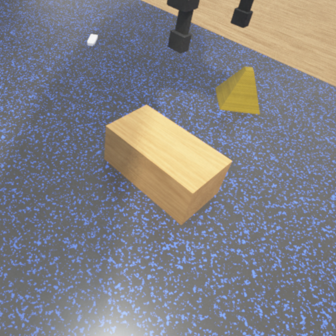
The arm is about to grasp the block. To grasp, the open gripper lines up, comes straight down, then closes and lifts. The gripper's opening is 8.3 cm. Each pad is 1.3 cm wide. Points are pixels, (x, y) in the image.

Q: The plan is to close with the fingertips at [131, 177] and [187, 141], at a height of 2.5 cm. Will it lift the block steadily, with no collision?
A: Yes.
